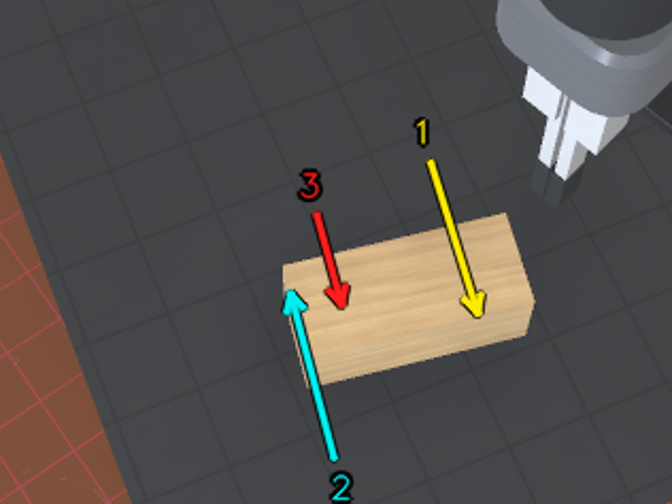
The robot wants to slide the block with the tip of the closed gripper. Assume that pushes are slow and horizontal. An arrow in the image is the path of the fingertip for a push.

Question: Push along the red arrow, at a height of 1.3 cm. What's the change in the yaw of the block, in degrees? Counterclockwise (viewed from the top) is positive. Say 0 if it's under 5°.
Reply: 21
